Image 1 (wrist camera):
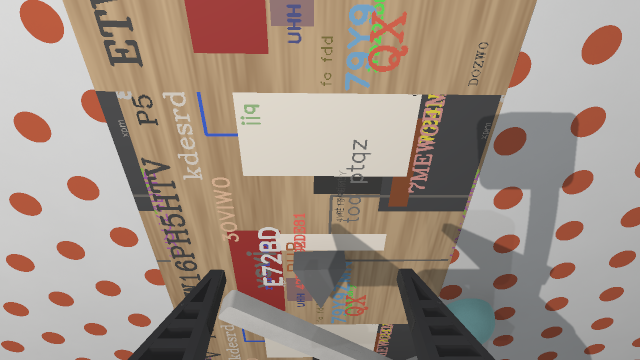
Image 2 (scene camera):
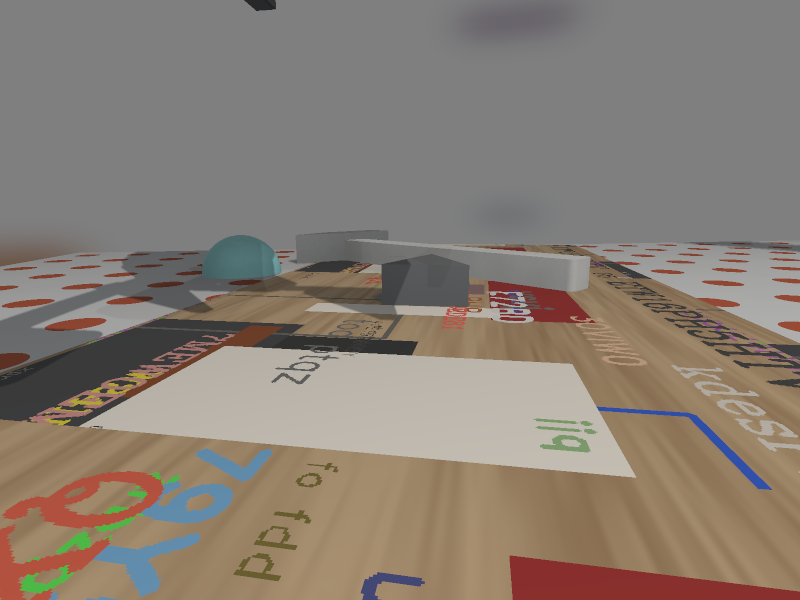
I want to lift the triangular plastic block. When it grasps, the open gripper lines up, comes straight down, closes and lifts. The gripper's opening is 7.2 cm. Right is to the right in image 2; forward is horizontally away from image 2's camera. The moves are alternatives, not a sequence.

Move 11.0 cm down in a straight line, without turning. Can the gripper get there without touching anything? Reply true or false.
false

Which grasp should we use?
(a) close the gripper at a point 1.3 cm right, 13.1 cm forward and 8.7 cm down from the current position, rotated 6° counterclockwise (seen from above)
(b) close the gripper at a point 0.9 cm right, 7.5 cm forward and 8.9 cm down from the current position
(a)

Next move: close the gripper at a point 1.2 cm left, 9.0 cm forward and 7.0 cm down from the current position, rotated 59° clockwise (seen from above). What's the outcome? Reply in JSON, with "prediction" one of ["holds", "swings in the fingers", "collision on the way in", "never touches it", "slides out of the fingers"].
{"prediction": "never touches it"}

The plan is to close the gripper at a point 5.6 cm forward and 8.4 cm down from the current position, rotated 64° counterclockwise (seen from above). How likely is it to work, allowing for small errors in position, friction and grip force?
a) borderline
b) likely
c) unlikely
c

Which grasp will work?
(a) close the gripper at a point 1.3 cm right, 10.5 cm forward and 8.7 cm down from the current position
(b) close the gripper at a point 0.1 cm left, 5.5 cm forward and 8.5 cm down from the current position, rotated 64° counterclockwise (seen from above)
(a)

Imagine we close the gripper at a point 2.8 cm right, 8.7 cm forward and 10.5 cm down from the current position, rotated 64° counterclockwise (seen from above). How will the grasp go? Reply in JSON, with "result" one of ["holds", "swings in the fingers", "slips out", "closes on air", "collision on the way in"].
{"result": "collision on the way in"}

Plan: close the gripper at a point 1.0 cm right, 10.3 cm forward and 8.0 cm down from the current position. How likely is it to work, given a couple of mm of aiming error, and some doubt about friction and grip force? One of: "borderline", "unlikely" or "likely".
borderline
